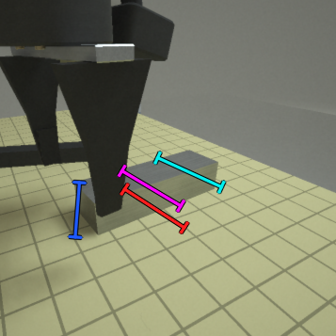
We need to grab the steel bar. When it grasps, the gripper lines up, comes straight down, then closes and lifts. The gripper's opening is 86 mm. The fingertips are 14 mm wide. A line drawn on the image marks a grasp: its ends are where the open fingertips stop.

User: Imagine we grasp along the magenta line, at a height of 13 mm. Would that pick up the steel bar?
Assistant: Yes
